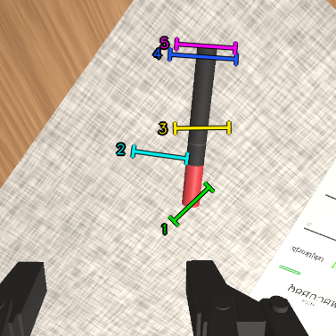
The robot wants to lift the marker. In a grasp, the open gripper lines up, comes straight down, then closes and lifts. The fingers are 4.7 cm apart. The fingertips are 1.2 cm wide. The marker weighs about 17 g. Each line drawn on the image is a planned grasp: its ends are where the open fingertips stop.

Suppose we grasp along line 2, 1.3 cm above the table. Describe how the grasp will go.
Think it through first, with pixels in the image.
Open fingertips: (133, 151) and (187, 158)
Way in: a finger hits the marker at (196, 167).
Answer: A finger hits the marker on the way in.
